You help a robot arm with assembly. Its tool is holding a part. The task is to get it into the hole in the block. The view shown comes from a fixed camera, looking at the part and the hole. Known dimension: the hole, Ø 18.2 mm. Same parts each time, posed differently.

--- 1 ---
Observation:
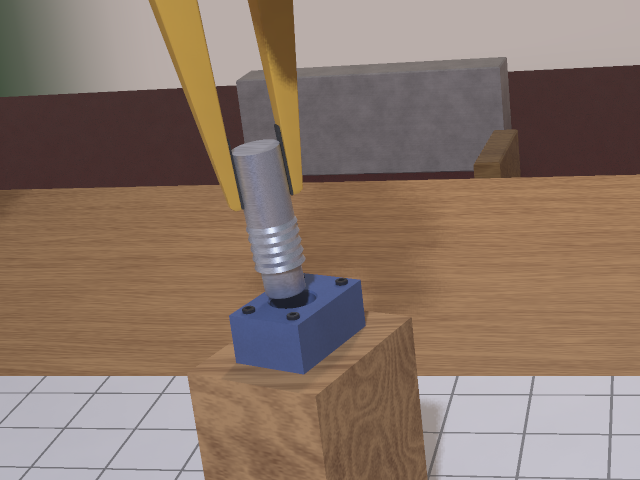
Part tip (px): x=285, y=290
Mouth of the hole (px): x=292, y=298
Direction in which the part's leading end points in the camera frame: [0.19, 0.92, 0.35]

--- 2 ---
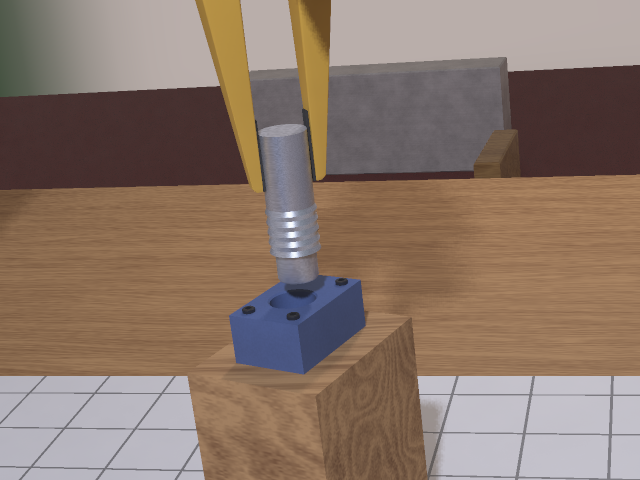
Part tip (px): x=298, y=277
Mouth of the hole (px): x=292, y=298
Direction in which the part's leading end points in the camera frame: [0.10, 0.94, 0.33]

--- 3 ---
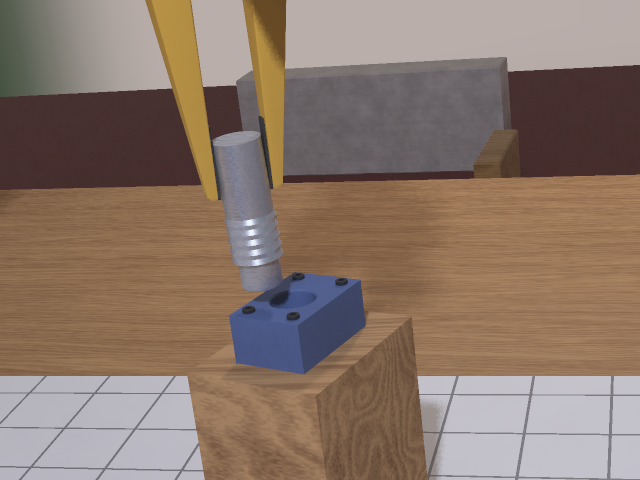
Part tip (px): x=262, y=284
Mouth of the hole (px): x=292, y=298
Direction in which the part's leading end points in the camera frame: [0.15, 0.93, 0.35]

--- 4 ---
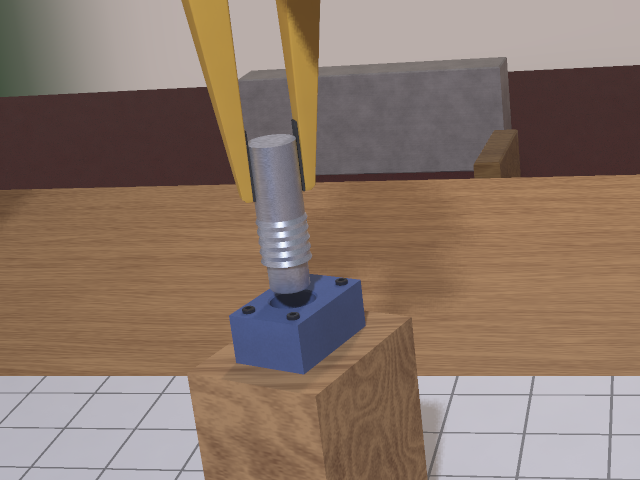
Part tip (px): x=290, y=286
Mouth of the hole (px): x=292, y=298
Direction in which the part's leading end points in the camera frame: [0.11, 0.93, 0.34]

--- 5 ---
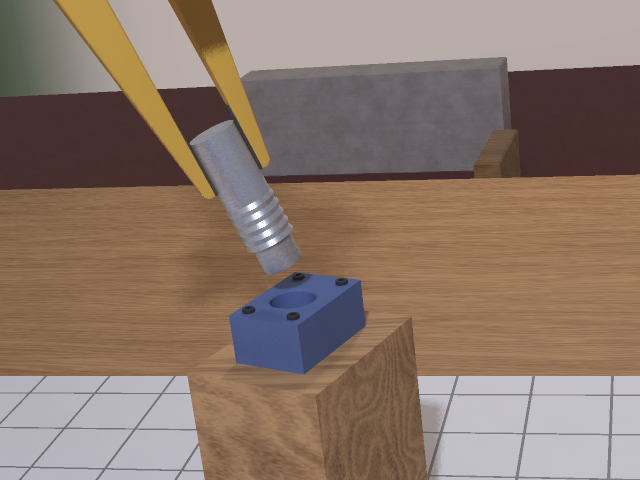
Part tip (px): x=283, y=263
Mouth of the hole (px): x=292, y=298
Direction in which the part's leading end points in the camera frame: [0.45, 0.84, 0.30]

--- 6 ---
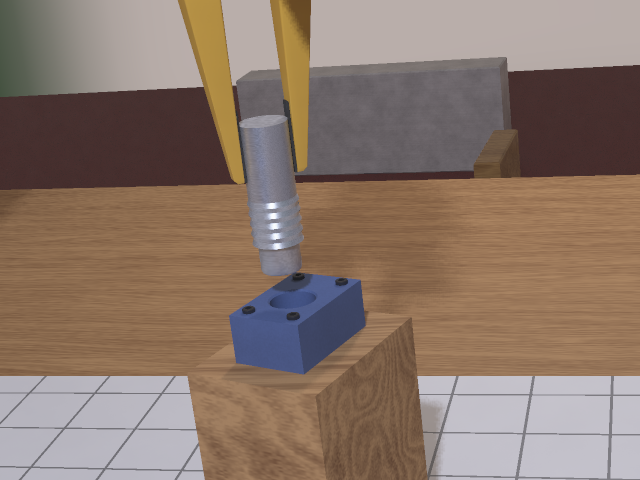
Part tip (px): x=282, y=268
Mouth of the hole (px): x=292, y=298
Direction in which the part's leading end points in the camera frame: [0.11, 0.94, 0.33]

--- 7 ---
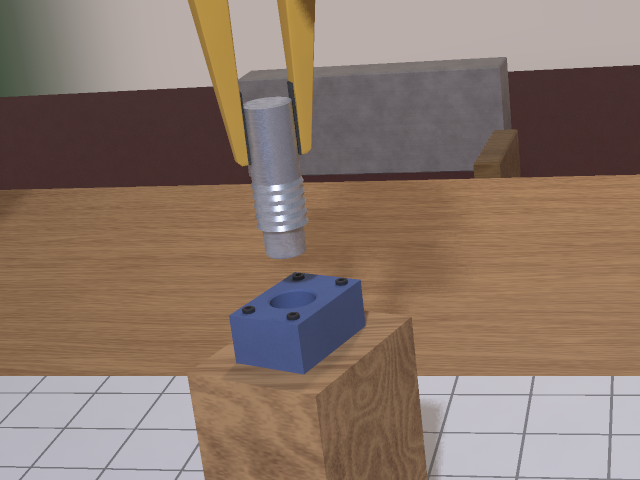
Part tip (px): x=286, y=251
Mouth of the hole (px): x=292, y=298
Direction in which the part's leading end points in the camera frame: [0.11, 0.94, 0.34]

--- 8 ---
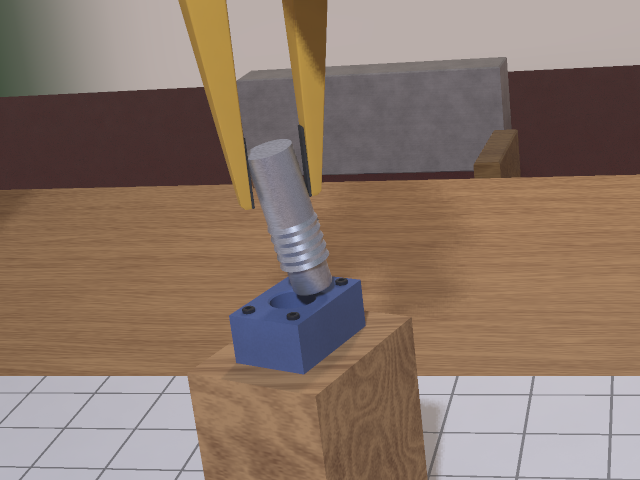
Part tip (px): x=313, y=285
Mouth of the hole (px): x=292, y=298
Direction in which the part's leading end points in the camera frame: [0.29, 0.88, 0.38]
